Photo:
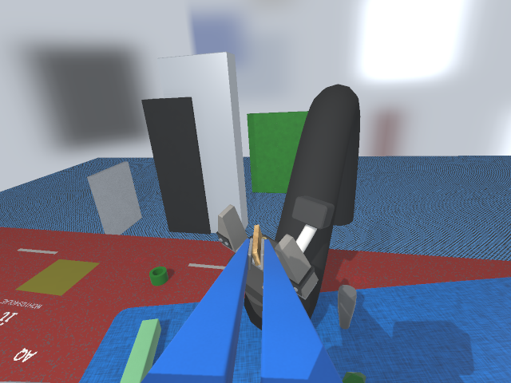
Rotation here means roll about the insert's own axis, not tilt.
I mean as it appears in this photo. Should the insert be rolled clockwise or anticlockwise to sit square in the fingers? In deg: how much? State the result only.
15 degrees clockwise
